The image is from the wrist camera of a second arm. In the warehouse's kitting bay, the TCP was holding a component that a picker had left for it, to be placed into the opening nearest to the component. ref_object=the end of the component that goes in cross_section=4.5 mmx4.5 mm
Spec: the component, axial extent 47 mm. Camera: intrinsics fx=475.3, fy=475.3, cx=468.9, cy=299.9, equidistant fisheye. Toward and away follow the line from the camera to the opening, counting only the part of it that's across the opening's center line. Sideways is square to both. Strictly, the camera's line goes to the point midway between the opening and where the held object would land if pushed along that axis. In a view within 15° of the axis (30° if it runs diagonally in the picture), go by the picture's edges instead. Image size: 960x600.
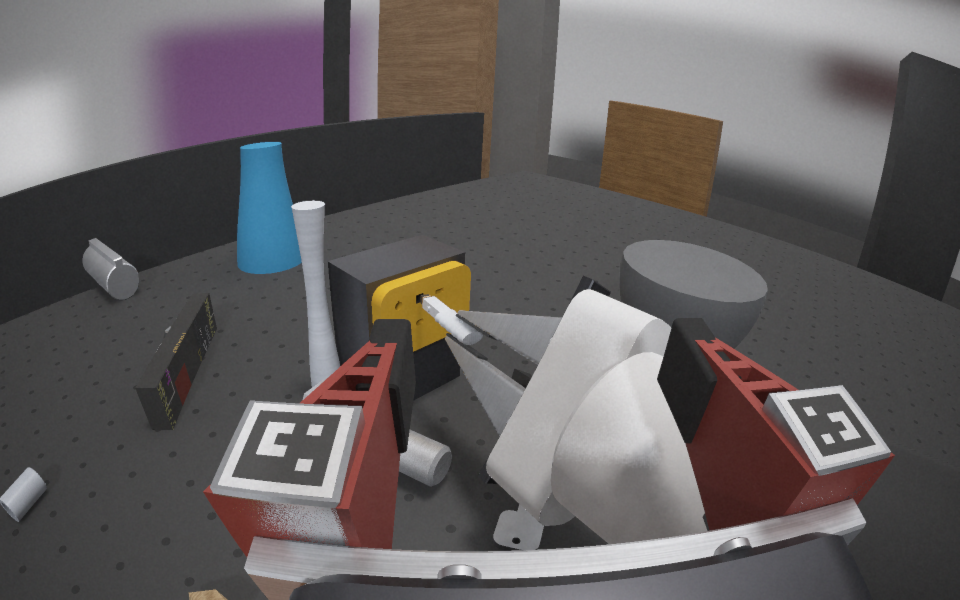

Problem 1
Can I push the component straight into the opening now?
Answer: Not yet. Swing the component's rear end 7.2° toward the top of the picture and 6.3° to the far side, pivoting on its tip. Twist it 3.8° counterclockwise, as seen from its rear end. Move the component 1 mm toward the bottom of the picture. Then slide it straight in.
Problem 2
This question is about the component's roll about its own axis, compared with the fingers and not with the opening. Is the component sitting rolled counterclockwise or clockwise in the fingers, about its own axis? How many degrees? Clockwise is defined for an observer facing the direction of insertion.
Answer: Unclear from this view: probably between 2.0° counterclockwise and 43.0° counterclockwise. I'd look again from closer, or from another side.
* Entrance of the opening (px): (419, 298)
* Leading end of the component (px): (421, 296)
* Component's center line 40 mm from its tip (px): (463, 331)
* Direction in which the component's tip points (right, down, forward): [-0.58, -0.42, 0.70]
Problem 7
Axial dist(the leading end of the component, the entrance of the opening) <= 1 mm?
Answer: Yes
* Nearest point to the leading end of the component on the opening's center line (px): (420, 298)
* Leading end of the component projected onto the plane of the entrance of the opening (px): (420, 296)
